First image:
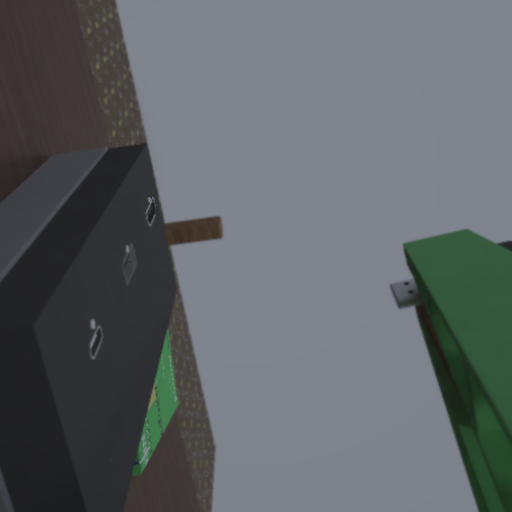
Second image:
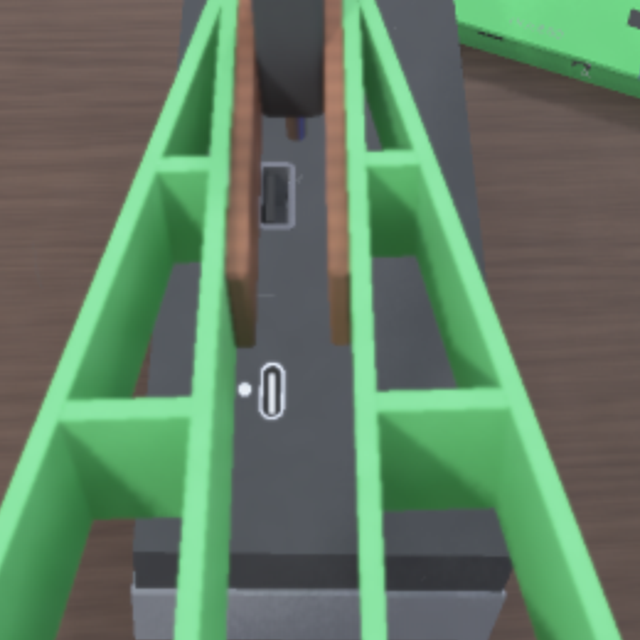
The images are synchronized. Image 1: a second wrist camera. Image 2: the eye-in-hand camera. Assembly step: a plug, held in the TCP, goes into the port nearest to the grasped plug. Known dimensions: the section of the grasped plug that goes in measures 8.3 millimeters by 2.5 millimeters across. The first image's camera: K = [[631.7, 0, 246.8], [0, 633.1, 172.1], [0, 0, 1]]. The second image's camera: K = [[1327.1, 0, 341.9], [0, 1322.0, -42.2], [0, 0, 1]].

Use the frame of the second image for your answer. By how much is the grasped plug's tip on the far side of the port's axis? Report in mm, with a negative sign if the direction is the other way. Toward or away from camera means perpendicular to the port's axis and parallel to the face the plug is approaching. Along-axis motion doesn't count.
3
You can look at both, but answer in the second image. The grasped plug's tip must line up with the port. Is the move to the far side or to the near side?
near side
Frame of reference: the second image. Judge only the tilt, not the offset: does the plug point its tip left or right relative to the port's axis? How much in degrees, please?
6 deg right
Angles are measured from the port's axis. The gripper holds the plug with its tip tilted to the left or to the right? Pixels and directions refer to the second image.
The tip is tilted to the right.
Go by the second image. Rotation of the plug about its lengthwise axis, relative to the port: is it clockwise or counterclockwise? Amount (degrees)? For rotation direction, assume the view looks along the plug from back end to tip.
0 deg
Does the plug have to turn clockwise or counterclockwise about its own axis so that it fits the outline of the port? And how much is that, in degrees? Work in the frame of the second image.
0 deg
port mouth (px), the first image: (96, 342)
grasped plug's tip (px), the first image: (393, 296)
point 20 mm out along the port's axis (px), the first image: (189, 329)
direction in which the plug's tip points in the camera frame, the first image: [-0.97, 0.23, 0.08]
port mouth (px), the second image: (272, 390)
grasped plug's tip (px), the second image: (296, 116)
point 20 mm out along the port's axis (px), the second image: (278, 323)
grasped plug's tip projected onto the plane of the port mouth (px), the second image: (274, 370)
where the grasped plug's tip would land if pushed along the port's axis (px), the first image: (100, 334)
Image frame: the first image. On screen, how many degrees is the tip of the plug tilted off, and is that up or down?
5°, down
